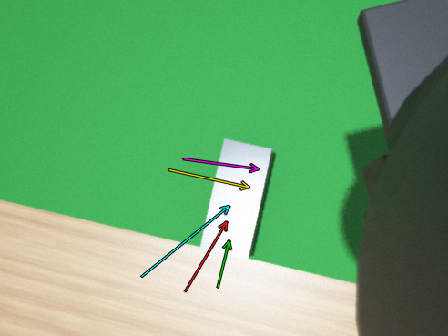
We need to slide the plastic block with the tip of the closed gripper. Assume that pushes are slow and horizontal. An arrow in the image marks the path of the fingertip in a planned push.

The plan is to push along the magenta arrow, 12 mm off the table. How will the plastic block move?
It slides, and turns clockwise by about 45° (seen from above).
